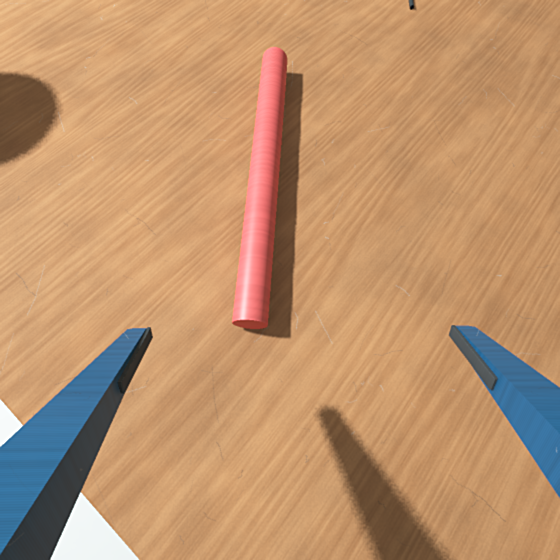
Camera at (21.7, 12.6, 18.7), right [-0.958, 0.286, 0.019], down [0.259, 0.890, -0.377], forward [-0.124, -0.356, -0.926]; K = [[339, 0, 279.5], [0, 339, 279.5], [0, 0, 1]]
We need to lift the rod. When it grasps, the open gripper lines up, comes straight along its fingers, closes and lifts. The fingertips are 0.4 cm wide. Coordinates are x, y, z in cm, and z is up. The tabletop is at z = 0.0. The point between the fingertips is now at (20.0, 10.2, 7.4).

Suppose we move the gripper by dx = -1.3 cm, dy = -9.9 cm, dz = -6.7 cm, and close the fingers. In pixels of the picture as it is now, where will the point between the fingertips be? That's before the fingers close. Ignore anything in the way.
(265, 202)

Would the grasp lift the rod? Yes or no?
Yes

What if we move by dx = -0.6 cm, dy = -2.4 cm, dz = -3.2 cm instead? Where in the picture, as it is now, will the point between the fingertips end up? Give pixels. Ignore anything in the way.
(292, 294)

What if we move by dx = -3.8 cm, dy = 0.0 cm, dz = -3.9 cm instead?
(374, 327)

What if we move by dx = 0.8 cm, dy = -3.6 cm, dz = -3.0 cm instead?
(255, 276)

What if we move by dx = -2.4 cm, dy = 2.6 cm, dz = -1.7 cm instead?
(384, 390)

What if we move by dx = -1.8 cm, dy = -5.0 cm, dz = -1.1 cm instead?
(304, 214)

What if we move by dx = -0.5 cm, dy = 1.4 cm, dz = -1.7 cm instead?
(322, 372)

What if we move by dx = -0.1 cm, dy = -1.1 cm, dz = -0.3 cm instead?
(295, 302)

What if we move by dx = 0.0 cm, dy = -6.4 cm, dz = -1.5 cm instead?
(255, 203)
